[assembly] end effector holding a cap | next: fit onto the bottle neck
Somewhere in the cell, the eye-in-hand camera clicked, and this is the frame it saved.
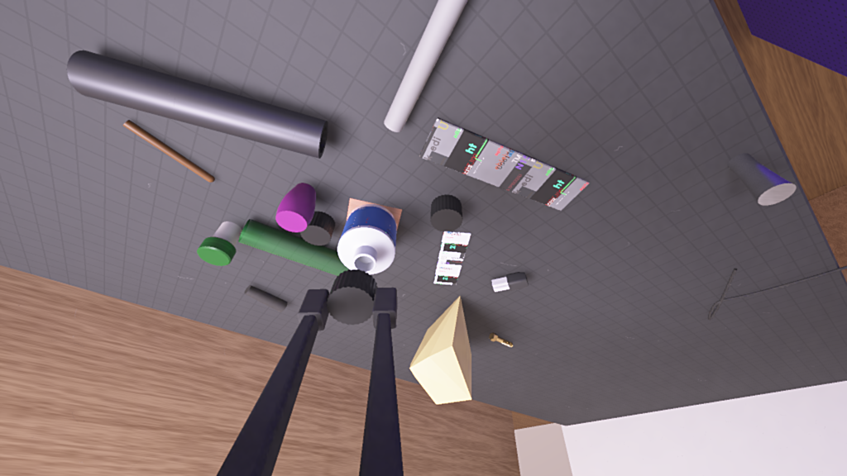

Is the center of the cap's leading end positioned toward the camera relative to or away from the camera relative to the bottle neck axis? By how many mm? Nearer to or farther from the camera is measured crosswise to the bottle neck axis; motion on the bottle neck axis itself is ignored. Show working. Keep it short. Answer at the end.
Leading end at (355, 287), bottle neck at (364, 263)
Gap along the axis ≈ 38.7 mm
Pushed straight on, it lands at (364, 248)
Its miss has a component of 14.8 px toward the camera
Scale that way ≈ 1.2 px/mm
Offset = 14.8 / 1.2 = 12.3 mm
Final answer: Toward, 12.3 mm

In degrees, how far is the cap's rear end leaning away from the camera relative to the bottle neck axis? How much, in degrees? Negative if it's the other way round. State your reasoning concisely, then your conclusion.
Leading end at (355, 287)
10 mm back along its center line: (352, 298)
If it were straight, that would be at (353, 299)
The difference has a component of 1.3 px toward the camera
At about 1.4 px/mm, that's 1.3 / 1.4 = 0.9 mm
Its rear end leans asin(0.9 / 10) = 5° that way, so its leading end points away from the camera
Final answer: -5
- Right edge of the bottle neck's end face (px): (376, 266)
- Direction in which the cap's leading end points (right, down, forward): [-0.04, -0.44, 0.90]
